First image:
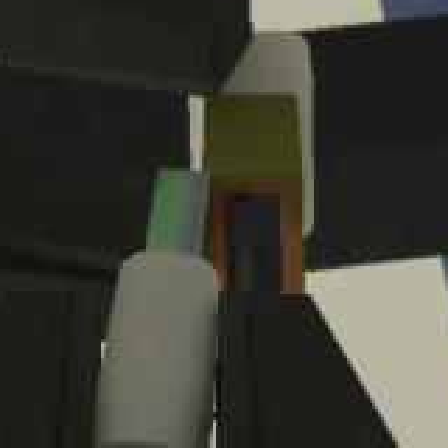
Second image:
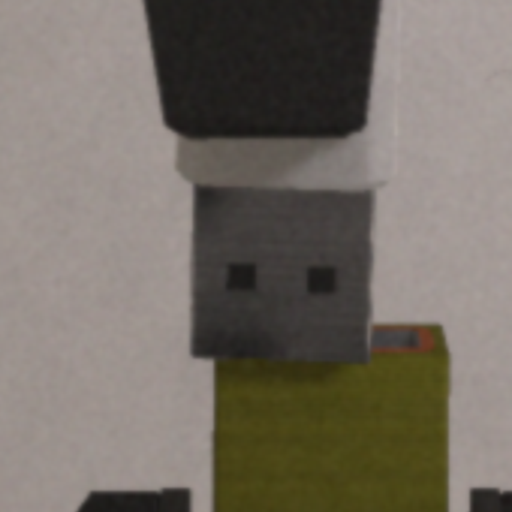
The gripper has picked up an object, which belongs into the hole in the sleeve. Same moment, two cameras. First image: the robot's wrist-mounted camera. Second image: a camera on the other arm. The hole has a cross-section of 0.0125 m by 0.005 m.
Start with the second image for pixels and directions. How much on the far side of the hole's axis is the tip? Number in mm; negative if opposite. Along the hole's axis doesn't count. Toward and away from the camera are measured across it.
-6.0

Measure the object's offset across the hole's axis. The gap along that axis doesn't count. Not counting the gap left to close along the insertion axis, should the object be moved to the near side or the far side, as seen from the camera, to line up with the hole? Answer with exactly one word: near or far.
far

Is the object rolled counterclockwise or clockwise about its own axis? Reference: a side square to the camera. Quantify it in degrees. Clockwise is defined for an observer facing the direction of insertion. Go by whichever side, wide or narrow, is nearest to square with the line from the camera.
Clockwise, 4°

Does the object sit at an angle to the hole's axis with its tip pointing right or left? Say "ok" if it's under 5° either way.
ok

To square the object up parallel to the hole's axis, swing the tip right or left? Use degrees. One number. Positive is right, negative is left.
1

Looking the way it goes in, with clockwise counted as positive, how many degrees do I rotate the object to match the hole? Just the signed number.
-3

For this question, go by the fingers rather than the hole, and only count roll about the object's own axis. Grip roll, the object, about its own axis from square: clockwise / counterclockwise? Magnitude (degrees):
0°

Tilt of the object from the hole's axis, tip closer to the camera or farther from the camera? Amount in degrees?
Farther, 3°

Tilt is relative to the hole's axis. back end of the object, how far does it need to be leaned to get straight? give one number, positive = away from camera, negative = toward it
+3°
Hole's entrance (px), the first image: (253, 254)
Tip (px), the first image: (183, 227)
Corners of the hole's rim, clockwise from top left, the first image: (223, 192), (282, 192), (283, 313), (226, 313)
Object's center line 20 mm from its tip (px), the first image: (158, 400)
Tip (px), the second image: (282, 351)
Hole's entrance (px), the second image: (332, 339)
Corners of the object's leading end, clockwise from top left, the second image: (198, 337), (372, 344), (370, 366), (188, 359)
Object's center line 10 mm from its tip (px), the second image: (285, 205)
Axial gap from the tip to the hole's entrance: 0.8 mm
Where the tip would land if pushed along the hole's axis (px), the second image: (282, 363)
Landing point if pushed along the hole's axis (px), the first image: (183, 221)

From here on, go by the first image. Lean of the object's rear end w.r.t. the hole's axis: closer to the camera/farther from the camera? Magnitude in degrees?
Farther, 1°
